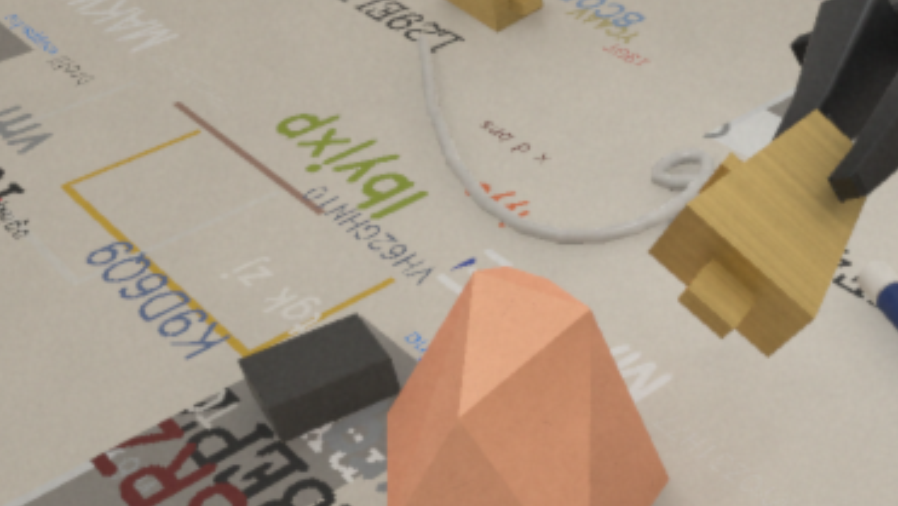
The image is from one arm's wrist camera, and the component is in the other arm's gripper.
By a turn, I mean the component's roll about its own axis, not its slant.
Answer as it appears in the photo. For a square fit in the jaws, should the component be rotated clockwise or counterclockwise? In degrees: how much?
26° clockwise
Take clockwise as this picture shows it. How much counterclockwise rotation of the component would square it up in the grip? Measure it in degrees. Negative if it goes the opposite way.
-26
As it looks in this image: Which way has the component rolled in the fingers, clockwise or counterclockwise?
Counterclockwise
